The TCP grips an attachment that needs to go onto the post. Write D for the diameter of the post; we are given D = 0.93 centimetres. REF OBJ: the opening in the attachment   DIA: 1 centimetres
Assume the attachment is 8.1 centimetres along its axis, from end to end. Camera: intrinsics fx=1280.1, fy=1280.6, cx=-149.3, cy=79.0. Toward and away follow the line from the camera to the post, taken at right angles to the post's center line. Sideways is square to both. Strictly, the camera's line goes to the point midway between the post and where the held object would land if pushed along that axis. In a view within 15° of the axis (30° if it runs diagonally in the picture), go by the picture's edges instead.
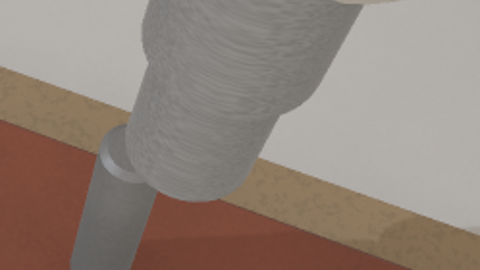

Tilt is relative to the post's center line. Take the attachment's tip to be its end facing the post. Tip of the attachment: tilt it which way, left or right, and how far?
2° to the right
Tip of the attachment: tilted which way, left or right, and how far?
2° to the left
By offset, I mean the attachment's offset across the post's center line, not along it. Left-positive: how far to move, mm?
6.5 mm
